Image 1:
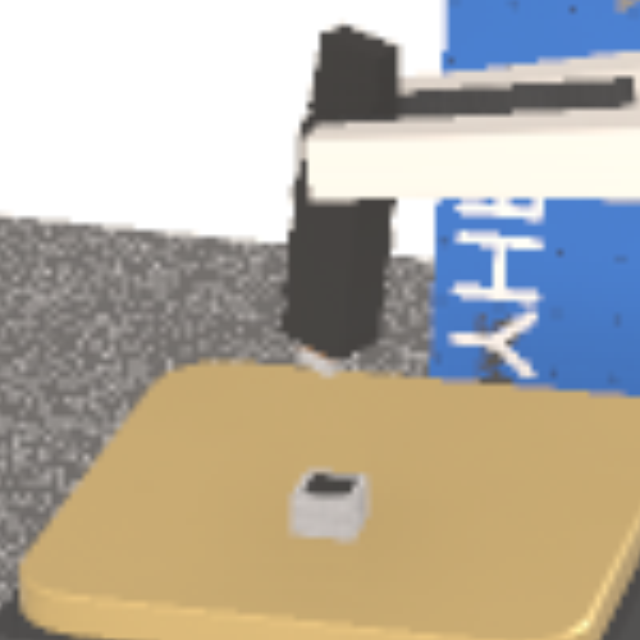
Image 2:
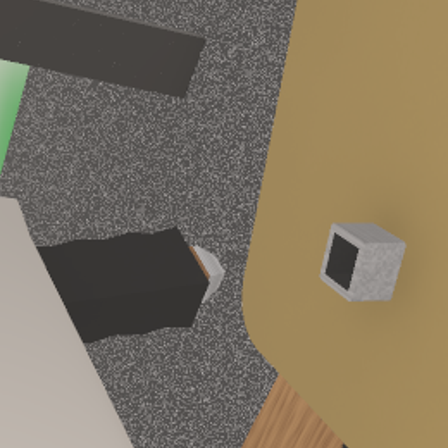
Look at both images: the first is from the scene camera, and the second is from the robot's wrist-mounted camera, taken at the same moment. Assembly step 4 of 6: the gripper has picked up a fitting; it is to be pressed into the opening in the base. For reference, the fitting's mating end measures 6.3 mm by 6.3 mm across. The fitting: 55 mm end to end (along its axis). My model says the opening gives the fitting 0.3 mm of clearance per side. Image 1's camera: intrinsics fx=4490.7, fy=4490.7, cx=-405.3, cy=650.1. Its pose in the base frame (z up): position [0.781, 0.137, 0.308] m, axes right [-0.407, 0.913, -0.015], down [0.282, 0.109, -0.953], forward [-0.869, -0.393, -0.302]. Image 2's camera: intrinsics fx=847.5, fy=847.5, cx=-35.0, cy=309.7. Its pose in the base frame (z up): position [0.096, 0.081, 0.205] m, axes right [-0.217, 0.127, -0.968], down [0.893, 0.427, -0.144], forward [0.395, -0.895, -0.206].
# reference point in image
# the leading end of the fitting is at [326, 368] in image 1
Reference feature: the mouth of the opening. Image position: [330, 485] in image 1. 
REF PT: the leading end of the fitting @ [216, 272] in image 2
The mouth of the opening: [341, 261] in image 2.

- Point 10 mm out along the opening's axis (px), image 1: [329, 426]
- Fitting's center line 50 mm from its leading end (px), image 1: [358, 70]
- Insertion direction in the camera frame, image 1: [0.09, 0.89, 0.45]
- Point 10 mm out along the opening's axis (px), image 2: [281, 262]
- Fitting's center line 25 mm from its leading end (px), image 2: [63, 293]
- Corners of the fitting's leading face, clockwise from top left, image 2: [215, 256], [225, 272], [218, 287], [208, 271]
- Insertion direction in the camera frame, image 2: [0.99, -0.02, 0.13]
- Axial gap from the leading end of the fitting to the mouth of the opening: 20.3 mm
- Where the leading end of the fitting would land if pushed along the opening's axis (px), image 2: [339, 270]
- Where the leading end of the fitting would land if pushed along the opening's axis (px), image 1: [328, 489]

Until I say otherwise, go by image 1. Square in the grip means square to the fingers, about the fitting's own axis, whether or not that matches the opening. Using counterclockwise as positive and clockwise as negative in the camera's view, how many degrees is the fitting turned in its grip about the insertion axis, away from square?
-23°

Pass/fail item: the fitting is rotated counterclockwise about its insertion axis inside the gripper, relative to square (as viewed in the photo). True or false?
False

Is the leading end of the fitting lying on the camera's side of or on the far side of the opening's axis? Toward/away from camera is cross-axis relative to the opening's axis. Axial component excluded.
Camera's side

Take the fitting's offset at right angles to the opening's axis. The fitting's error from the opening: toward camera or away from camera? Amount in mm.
Toward camera, 1.4 mm.

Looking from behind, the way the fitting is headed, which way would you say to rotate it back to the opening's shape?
Counterclockwise.

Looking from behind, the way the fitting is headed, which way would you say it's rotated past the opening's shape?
Clockwise.

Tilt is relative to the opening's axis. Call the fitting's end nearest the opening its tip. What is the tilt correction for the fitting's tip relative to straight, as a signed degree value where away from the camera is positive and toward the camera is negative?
-6°

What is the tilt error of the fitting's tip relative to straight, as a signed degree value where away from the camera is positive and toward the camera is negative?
+6°
